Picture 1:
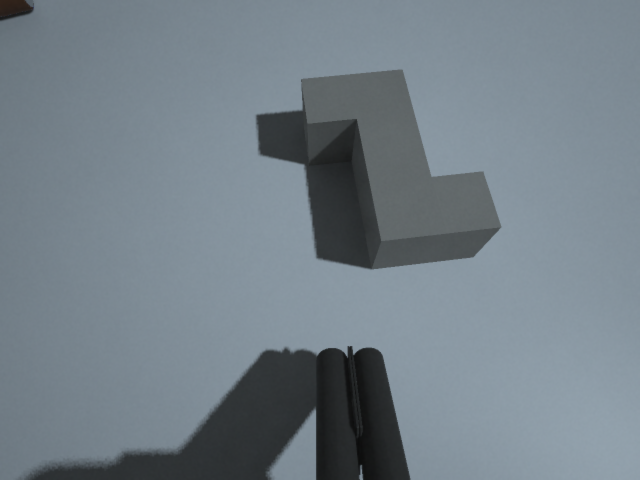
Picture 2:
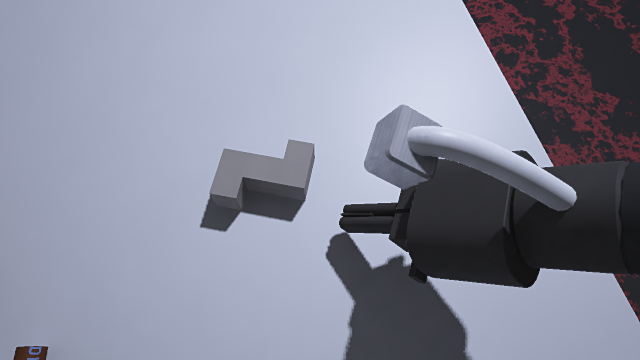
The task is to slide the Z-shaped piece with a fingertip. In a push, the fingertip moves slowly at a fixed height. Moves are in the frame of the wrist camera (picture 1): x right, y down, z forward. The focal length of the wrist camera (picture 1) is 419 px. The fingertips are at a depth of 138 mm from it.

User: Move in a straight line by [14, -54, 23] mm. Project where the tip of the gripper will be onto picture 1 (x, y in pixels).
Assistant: [381, 207]

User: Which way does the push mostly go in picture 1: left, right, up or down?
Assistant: up

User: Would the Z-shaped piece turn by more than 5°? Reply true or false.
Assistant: false

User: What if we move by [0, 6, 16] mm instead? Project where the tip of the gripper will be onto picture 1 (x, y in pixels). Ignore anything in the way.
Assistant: [346, 370]
